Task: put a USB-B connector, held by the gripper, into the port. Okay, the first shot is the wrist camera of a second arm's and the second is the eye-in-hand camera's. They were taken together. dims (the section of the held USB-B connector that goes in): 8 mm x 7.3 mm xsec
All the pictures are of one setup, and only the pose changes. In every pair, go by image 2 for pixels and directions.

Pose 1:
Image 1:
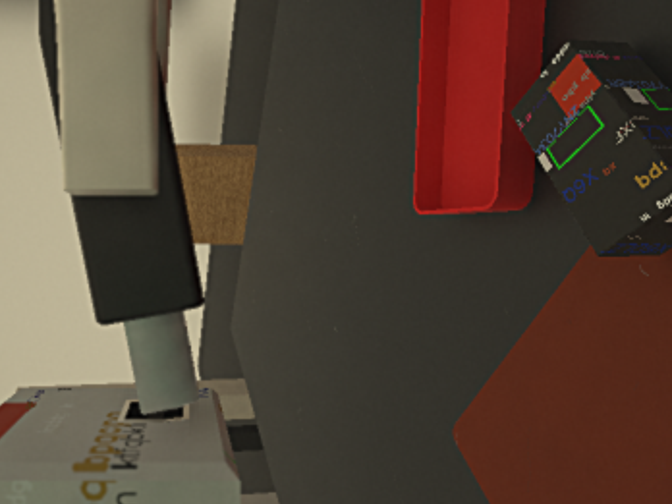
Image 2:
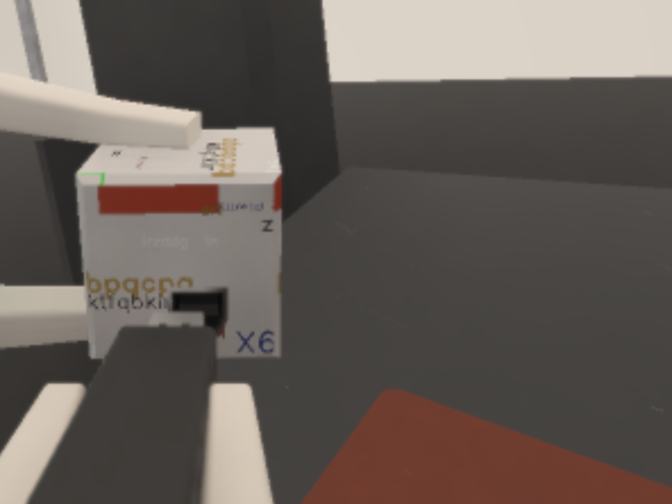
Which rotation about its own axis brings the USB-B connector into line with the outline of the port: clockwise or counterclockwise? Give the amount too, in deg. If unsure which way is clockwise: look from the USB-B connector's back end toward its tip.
counterclockwise, 1°
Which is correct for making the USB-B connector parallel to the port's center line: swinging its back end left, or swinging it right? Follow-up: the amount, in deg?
right, 2°
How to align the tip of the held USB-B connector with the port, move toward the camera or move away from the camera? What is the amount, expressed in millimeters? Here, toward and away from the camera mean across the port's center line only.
toward, 3 mm
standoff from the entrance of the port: 2 mm

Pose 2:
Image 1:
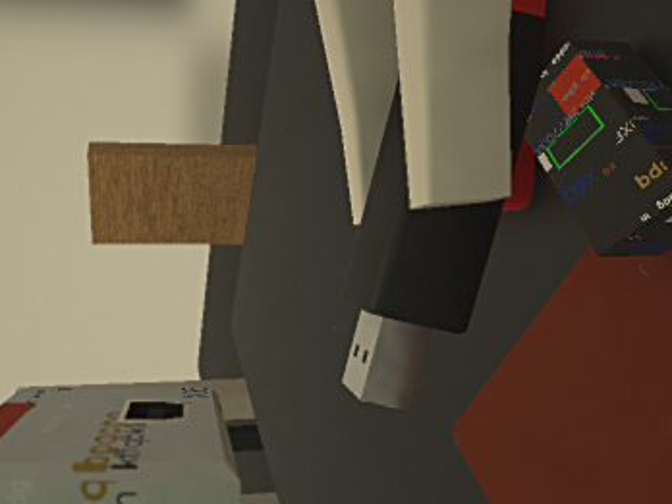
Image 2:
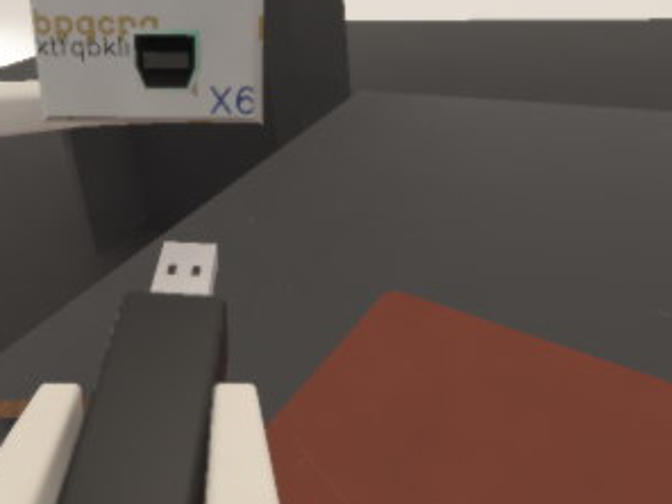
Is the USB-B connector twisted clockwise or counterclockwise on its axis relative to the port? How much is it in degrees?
0°
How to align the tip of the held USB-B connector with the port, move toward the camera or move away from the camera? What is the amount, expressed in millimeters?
toward, 29 mm
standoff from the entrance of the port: 1 mm

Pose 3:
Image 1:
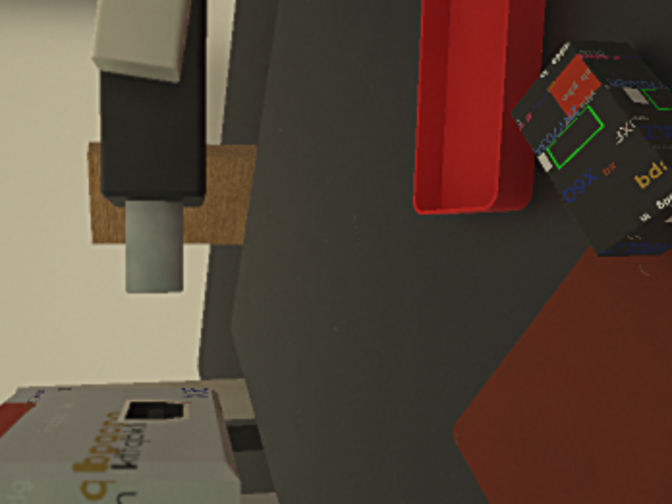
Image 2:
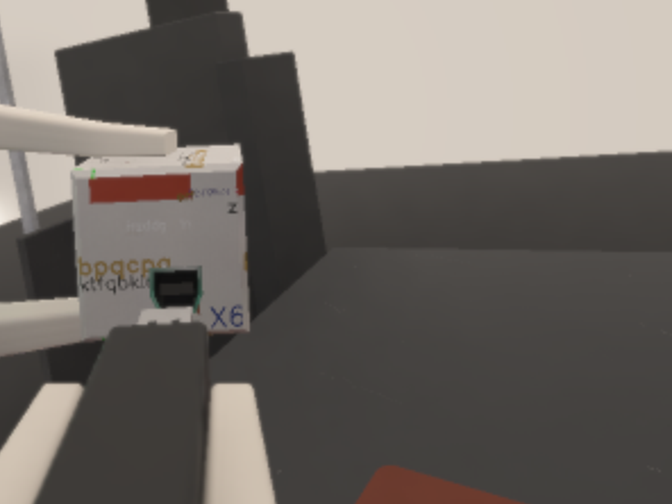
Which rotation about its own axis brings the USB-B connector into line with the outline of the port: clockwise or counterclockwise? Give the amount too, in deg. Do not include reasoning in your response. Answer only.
0°
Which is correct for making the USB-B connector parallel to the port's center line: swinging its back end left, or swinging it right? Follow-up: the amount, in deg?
0°
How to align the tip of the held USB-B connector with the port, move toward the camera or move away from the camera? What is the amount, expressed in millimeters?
0 mm
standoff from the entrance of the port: 16 mm

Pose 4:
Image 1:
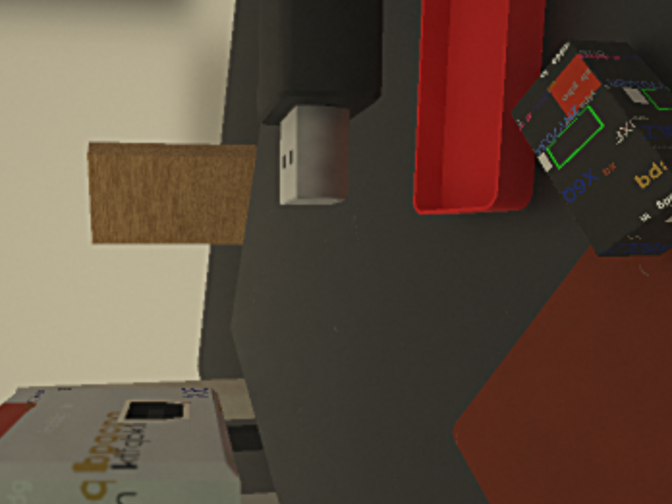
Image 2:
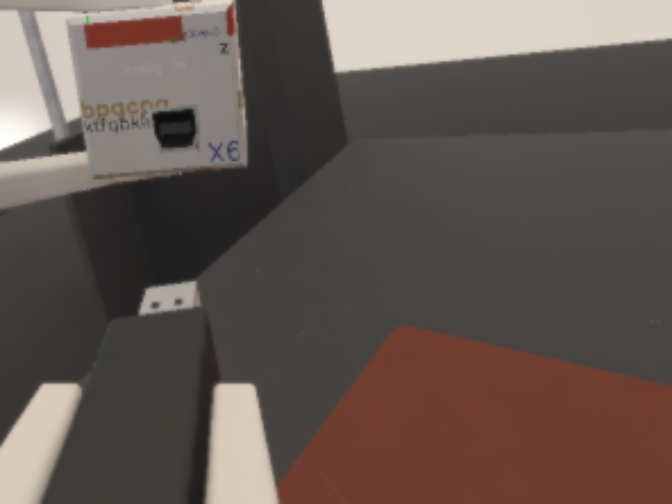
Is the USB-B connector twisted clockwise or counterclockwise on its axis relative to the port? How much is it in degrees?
counterclockwise, 4°
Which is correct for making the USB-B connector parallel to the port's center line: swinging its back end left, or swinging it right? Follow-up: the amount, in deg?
0°
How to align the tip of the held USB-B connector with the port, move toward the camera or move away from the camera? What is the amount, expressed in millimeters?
toward, 20 mm
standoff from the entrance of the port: 29 mm

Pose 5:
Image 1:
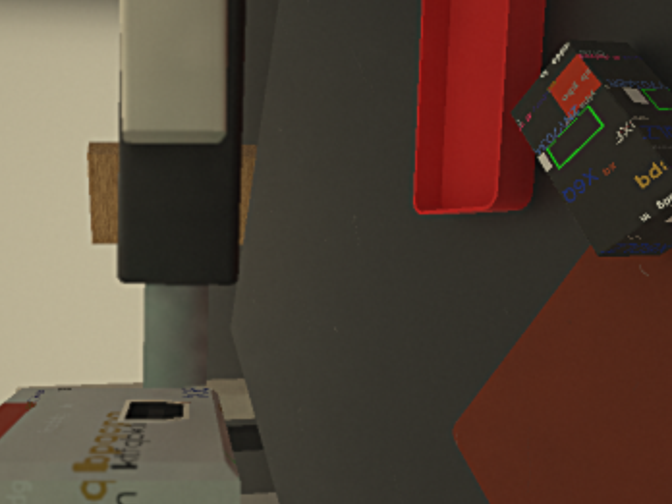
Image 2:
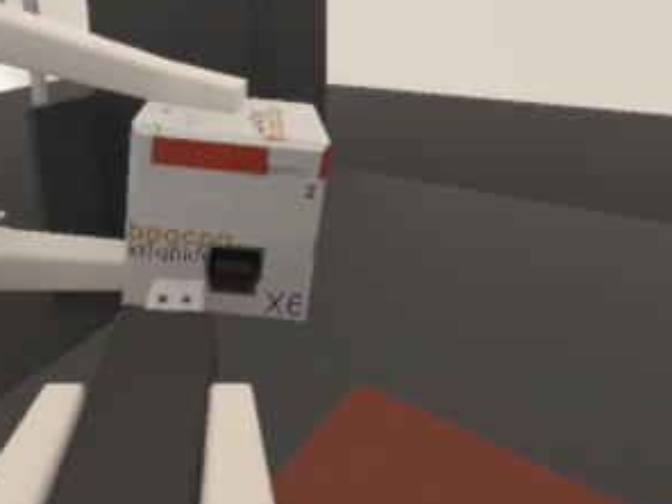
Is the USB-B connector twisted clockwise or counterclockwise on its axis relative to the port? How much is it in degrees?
counterclockwise, 4°
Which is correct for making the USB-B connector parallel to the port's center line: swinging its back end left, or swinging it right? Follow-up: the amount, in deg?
right, 1°
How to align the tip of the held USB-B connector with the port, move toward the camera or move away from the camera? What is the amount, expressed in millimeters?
toward, 3 mm
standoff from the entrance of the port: 6 mm
